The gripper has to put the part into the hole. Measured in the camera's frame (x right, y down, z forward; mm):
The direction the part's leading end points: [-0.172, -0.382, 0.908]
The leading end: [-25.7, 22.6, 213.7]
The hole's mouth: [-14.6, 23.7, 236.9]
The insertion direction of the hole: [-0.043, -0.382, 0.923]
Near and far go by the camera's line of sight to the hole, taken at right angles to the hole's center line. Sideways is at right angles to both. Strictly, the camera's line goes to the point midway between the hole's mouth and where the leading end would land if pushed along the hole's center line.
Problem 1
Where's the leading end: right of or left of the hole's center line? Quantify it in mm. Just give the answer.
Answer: 13.0 mm left

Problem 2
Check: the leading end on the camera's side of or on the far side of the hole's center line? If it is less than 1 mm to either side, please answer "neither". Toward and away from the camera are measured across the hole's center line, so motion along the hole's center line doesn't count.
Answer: camera's side

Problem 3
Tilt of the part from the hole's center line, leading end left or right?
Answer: left
